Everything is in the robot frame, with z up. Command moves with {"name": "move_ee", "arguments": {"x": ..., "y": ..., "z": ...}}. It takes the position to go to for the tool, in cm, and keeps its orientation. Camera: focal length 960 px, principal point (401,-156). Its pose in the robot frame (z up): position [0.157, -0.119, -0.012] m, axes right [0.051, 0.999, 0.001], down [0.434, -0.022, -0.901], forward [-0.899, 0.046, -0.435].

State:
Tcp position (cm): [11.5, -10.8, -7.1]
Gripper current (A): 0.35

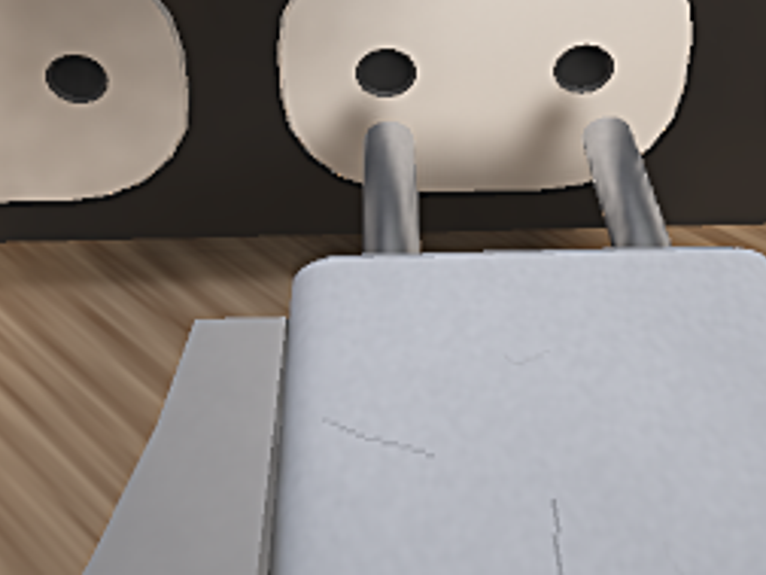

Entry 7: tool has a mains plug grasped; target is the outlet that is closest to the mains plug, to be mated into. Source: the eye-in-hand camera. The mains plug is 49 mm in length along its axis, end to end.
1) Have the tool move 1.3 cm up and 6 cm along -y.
{"name": "move_ee", "arguments": {"x": 11.5, "y": -16.8, "z": -5.8}}
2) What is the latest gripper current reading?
0.35 A
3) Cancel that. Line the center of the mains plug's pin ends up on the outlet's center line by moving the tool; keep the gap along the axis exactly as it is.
{"name": "move_ee", "arguments": {"x": 11.5, "y": -10.8, "z": -7.1}}
